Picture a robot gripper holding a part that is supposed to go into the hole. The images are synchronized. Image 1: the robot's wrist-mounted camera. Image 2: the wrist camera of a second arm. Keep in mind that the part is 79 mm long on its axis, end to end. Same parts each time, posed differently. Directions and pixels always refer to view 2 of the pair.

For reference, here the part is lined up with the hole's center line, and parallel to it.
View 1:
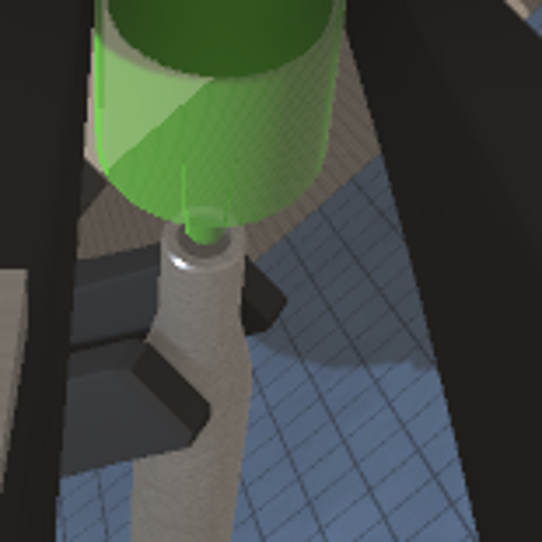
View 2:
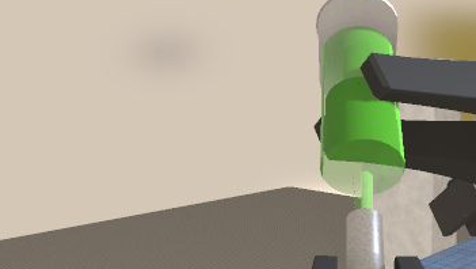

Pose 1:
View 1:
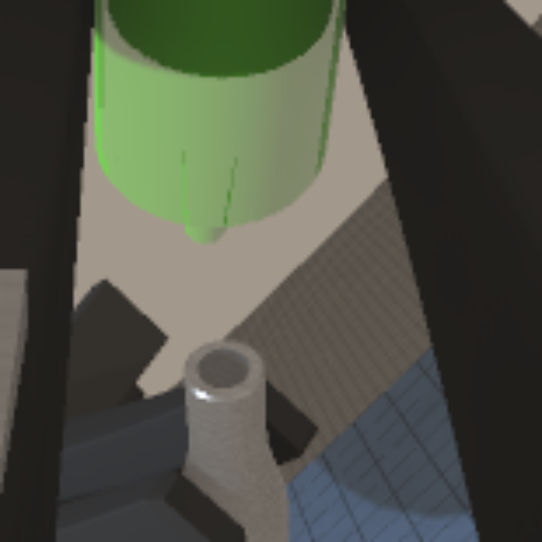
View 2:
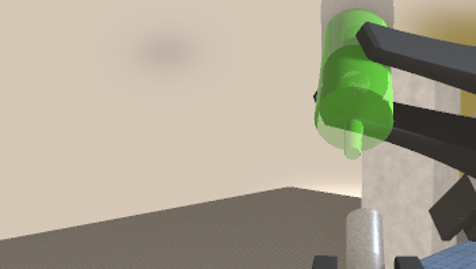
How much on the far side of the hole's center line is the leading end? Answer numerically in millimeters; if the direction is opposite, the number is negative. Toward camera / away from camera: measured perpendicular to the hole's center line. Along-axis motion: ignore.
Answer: -3
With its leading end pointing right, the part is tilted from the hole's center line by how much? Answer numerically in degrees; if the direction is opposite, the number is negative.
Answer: -2.5
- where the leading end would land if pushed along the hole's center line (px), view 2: (353, 211)
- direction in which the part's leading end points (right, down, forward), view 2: [-0.11, 0.67, -0.73]

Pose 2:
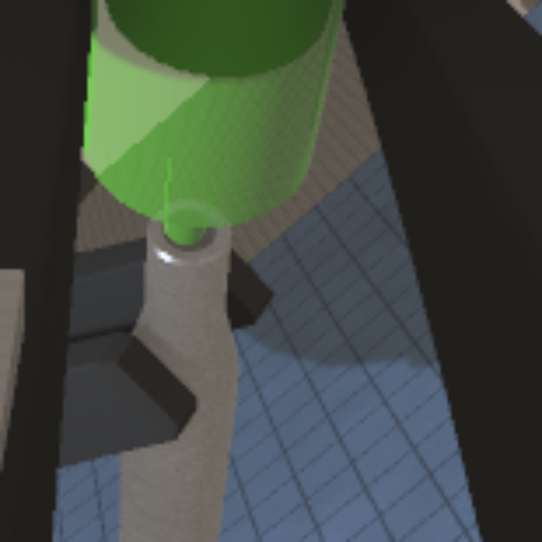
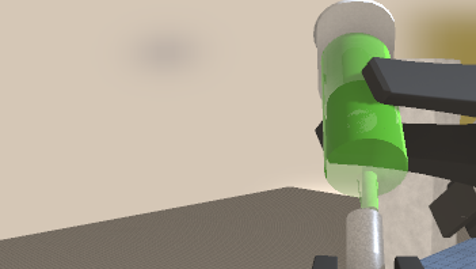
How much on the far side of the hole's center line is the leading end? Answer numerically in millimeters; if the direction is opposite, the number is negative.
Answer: 0
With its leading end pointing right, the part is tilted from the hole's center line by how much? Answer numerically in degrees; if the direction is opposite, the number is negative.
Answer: 2.0
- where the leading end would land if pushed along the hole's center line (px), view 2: (370, 218)
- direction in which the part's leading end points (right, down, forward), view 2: [-0.03, 0.73, -0.68]
